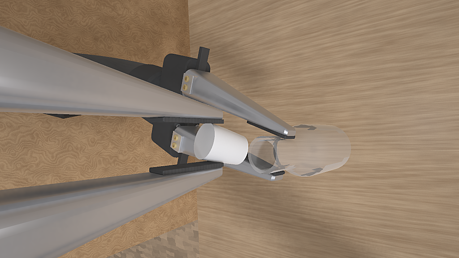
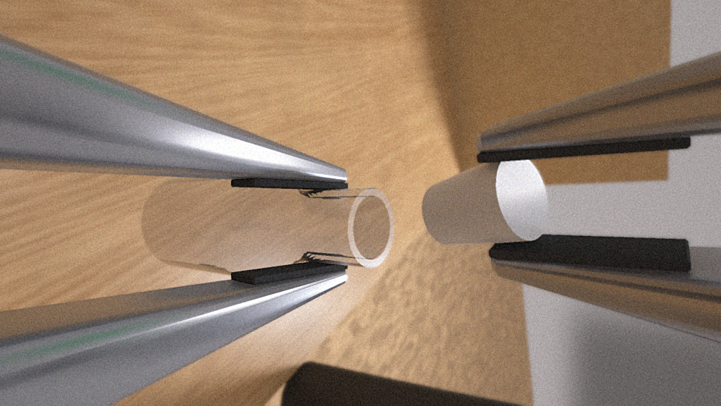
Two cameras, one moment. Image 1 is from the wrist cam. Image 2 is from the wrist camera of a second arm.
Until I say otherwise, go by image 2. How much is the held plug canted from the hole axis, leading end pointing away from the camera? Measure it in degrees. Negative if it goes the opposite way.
16.3

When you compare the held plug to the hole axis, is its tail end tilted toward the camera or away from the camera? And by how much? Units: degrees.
toward, 16.3°

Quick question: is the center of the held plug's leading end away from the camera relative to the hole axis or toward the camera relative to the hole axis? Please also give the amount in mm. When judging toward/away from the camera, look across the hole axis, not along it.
toward, 1.4 mm
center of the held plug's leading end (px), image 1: (238, 150)
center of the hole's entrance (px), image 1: (262, 155)
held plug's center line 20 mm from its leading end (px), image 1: (210, 142)
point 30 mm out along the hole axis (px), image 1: (232, 158)
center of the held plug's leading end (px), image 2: (444, 213)
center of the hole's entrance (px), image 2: (372, 227)
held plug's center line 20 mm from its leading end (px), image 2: (507, 199)
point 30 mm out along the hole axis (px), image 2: (462, 230)
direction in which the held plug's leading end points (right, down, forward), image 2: [-0.59, 0.18, 0.78]
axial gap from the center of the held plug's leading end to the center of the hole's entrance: 25.2 mm
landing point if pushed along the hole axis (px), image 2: (370, 213)
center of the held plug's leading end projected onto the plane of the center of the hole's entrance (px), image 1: (263, 147)

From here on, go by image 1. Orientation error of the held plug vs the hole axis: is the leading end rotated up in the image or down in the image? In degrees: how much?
down, 16.0°
